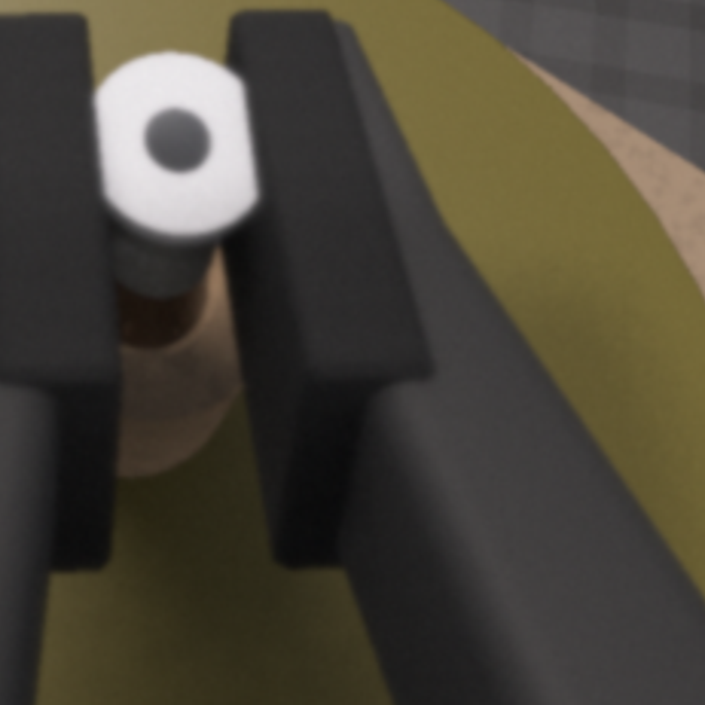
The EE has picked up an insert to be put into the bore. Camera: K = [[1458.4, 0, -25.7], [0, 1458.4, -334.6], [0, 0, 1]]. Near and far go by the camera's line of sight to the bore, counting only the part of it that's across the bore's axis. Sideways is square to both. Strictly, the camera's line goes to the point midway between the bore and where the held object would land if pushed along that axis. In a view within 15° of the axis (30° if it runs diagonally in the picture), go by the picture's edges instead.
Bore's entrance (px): (144, 276)
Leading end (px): (156, 235)
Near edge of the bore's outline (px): (124, 343)
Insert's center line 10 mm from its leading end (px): (168, 183)
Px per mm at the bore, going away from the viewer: 13.0
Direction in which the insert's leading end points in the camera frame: [0.02, 0.65, 0.76]
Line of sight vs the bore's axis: 16°
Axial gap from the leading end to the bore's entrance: 11.1 mm
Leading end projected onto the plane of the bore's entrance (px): (144, 276)
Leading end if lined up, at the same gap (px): (156, 235)
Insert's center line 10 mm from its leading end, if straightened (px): (170, 190)
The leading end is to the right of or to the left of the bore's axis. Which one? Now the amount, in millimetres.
0.0 mm
